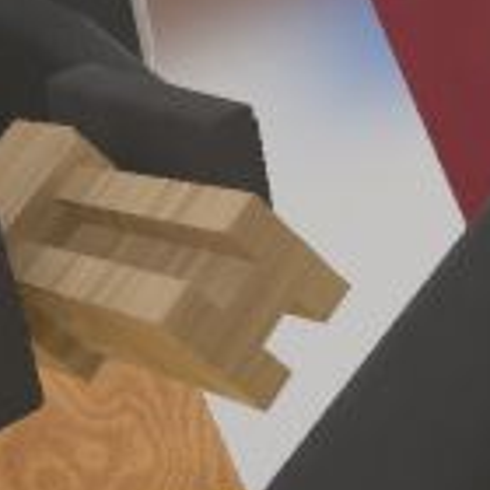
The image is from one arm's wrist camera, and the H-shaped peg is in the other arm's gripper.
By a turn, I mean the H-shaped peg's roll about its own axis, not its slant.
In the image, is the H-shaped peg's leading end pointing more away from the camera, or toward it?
toward
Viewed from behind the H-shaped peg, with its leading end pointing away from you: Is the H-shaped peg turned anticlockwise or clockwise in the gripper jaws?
clockwise
